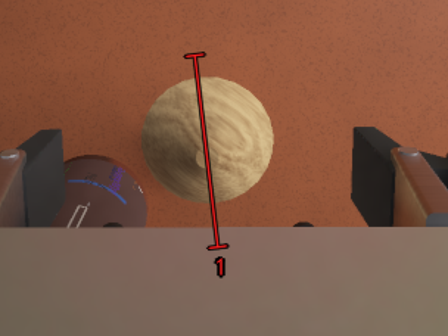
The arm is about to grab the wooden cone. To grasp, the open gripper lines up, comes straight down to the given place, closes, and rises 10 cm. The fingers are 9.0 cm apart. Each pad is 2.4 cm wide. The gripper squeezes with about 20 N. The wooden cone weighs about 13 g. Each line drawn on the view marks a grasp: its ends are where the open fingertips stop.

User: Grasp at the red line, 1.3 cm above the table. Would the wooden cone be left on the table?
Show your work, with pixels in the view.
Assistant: Open fingertips: (194, 55) and (217, 247)
Way in: clear.
The fingers overlap it by 0.6 cm from their tips.
They meet a corner or a slope.
That's too steep for friction to hold.
Answer: Yes.
